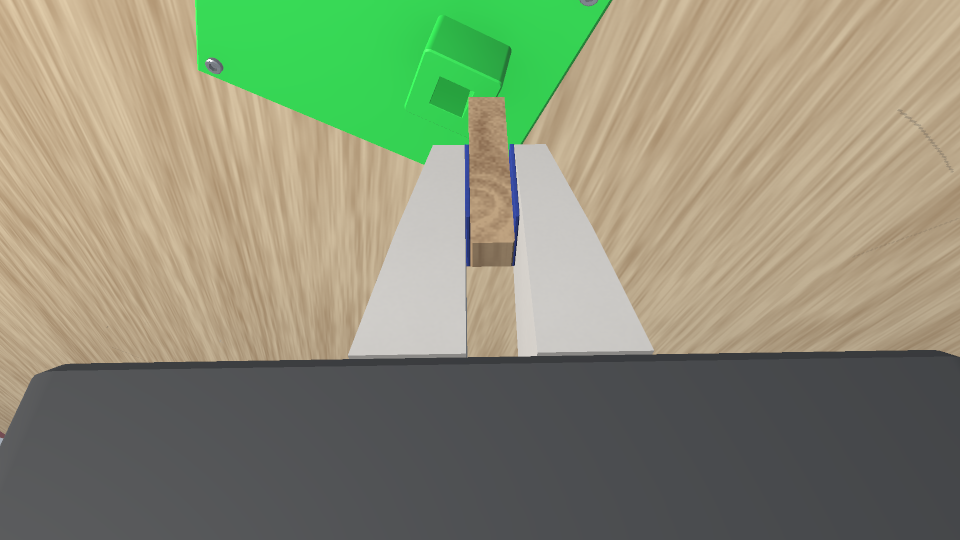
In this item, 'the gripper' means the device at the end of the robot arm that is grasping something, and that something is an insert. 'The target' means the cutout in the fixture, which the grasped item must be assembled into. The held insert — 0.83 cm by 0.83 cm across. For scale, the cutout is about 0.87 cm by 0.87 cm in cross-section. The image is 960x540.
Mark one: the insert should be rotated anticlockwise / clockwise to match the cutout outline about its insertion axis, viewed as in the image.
clockwise
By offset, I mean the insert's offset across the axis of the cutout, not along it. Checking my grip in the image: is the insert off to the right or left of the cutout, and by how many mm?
Right, 9 mm
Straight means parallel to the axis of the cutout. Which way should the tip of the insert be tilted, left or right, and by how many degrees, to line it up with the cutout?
Right, 12 degrees
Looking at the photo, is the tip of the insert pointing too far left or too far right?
It's pointing too far left.
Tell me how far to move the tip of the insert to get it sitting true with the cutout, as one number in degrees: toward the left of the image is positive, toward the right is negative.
-12°
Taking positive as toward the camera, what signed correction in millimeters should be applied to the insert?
-4 mm
